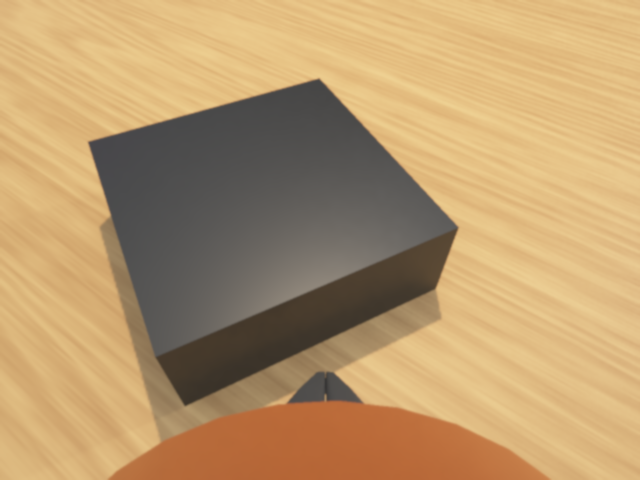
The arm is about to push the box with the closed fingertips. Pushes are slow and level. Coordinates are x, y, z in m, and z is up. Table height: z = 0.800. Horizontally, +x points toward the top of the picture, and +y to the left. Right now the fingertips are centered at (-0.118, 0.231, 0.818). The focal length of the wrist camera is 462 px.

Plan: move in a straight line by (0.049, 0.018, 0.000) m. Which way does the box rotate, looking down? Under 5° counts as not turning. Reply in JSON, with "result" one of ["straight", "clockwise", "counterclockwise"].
{"result": "straight"}

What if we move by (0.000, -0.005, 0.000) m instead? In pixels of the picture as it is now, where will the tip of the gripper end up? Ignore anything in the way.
(340, 376)
